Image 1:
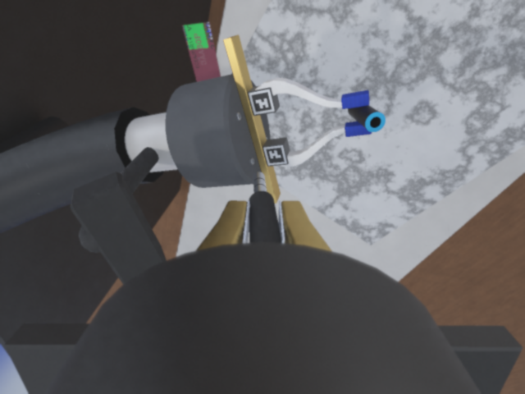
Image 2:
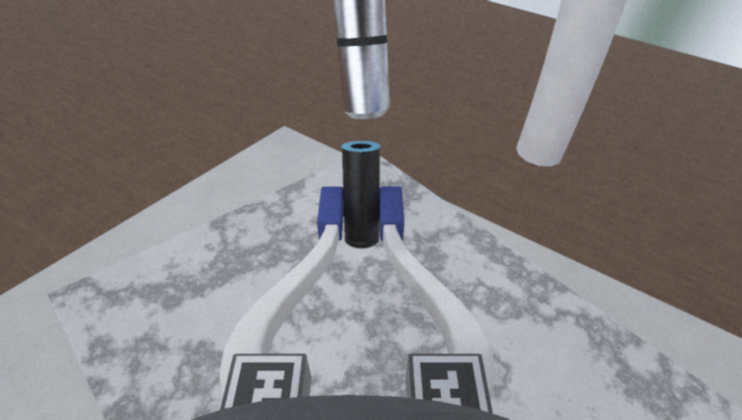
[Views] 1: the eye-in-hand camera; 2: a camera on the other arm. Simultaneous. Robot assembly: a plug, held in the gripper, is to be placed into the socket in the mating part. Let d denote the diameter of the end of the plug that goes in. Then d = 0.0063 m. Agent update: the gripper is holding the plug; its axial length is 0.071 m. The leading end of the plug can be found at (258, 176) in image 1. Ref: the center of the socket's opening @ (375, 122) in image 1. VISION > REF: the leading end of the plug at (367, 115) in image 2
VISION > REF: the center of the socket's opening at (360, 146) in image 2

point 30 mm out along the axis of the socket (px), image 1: (399, 139)
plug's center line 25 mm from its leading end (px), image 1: (260, 197)
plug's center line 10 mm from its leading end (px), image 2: (361, 36)
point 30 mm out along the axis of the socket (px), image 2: (360, 44)
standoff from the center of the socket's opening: 24.6 mm
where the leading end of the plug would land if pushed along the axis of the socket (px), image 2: (367, 271)
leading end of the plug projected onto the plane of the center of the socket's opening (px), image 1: (256, 158)
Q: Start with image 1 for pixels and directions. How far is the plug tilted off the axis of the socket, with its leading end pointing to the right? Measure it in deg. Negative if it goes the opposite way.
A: 1
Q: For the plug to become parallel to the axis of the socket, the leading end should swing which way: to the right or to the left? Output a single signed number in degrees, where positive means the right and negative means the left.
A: -1
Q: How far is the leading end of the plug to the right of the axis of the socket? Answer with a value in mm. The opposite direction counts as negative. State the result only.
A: -71.3
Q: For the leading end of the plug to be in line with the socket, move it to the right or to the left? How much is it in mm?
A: 71.3 mm right
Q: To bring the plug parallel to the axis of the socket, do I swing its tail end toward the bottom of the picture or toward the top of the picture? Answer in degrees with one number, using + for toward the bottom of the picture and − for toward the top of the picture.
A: 4
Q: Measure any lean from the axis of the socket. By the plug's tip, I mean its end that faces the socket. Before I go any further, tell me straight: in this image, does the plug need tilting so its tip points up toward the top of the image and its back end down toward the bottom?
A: Yes
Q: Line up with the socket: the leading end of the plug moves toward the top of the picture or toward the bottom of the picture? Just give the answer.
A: up
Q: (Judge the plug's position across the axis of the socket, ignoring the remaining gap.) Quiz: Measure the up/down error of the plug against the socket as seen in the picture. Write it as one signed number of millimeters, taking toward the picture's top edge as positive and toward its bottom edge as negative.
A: -20.9 mm
